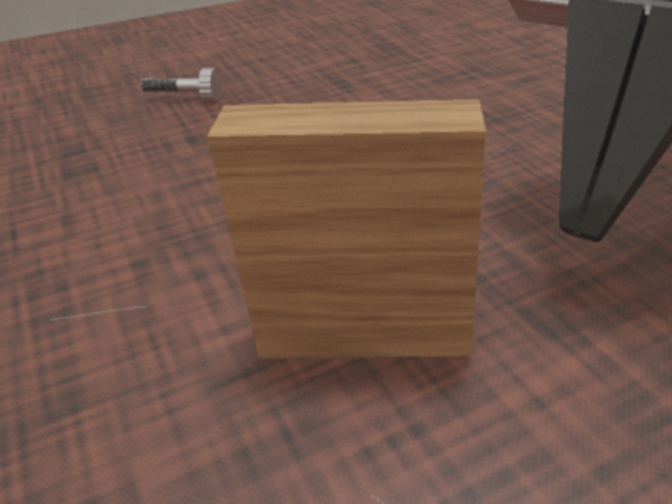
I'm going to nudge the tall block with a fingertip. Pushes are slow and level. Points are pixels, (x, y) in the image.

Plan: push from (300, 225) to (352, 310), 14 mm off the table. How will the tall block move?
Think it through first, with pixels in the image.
In the image, it goes mostly down.
The center of mass is at (358, 241). Projected to the push's height, it's at (363, 305).
The push's line passes left of the center of mass.
Pushing down, left of the center of mass, turns it counterclockwise.
Answer: It slides, and turns counterclockwise by about 15° (seen from above).
